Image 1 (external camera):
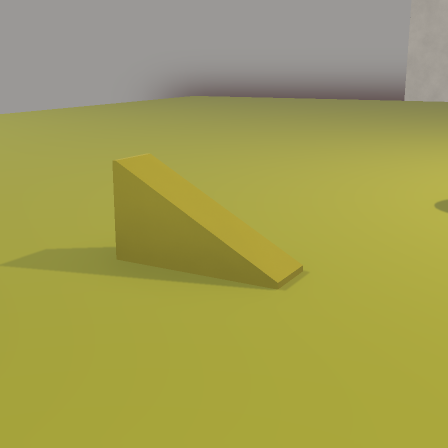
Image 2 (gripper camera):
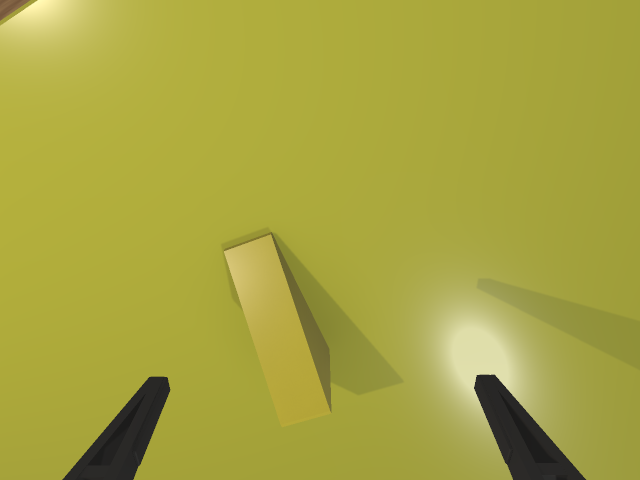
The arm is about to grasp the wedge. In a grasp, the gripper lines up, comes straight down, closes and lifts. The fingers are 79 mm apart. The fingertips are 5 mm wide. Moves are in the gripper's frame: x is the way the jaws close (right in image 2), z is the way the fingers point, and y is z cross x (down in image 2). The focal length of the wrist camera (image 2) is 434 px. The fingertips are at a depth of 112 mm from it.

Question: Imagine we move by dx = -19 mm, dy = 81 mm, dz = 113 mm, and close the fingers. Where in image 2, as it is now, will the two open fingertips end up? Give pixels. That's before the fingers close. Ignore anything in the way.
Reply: [220, 340] and [357, 339]

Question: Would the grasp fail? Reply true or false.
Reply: false
